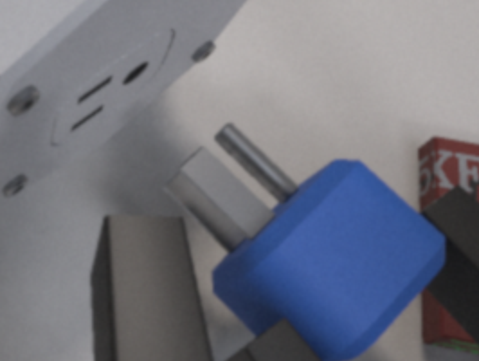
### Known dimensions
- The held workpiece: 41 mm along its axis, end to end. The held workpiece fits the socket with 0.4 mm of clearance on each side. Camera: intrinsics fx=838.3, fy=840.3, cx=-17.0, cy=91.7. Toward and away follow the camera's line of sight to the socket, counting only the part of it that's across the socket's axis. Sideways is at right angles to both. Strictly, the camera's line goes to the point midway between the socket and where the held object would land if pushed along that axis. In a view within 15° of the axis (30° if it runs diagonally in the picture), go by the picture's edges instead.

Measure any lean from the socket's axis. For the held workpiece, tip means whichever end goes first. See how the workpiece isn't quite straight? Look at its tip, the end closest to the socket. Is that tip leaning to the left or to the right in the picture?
Left
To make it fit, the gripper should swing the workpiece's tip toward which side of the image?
Right
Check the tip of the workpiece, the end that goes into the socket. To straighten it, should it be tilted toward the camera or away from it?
Away from it
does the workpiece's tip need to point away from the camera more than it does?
yes
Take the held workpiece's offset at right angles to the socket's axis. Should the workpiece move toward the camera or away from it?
toward
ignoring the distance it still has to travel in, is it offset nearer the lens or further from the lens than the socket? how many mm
further from the lens, 7 mm
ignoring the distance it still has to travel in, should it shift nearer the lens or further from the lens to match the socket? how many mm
nearer the lens, 7 mm
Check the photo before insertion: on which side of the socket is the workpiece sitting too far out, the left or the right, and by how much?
The right, 5 mm
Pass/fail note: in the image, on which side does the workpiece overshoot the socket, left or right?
Right
